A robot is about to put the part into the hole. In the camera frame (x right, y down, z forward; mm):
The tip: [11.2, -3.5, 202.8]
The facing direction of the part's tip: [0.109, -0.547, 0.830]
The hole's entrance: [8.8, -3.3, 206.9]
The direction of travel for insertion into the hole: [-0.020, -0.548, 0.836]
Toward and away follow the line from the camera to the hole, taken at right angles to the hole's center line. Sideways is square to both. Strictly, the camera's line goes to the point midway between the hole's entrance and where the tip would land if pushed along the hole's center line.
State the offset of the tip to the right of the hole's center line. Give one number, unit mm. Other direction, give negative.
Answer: 2.7

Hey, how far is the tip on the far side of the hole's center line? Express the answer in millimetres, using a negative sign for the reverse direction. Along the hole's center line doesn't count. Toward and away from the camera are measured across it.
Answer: -2.1

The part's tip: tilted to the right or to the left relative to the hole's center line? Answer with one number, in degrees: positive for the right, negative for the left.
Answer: 7
